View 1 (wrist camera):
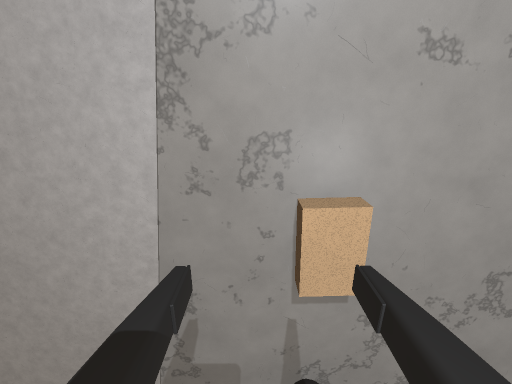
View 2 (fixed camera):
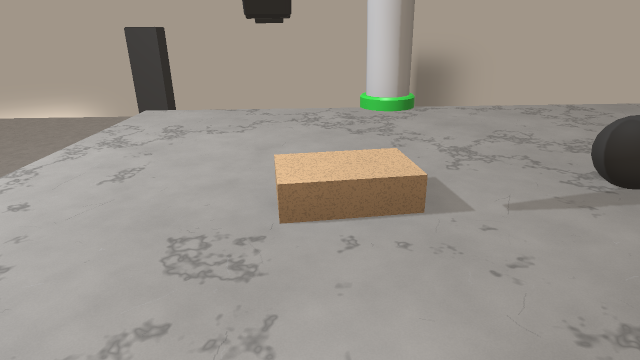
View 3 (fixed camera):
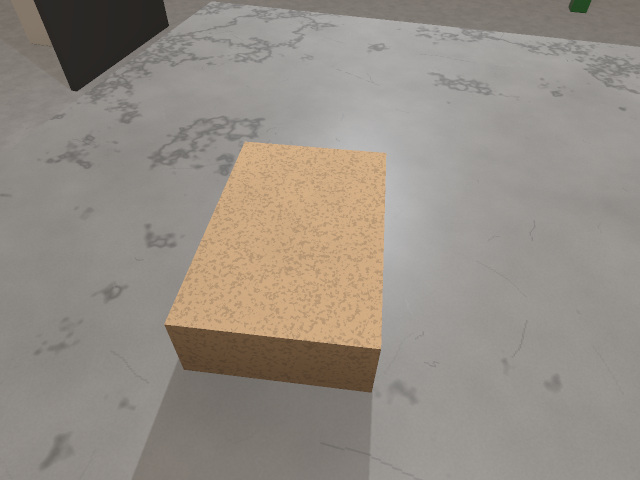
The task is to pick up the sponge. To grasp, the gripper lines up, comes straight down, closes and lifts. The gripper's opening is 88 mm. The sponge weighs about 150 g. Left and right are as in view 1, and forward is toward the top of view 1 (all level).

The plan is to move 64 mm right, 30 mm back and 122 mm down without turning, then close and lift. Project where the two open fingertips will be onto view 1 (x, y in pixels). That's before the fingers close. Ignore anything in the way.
(282, 226) and (363, 226)

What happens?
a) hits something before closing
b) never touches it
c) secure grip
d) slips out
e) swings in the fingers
c

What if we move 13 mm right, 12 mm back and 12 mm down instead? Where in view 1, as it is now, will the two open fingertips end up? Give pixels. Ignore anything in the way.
(220, 281) and (364, 280)

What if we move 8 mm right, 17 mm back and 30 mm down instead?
(216, 268) and (344, 268)
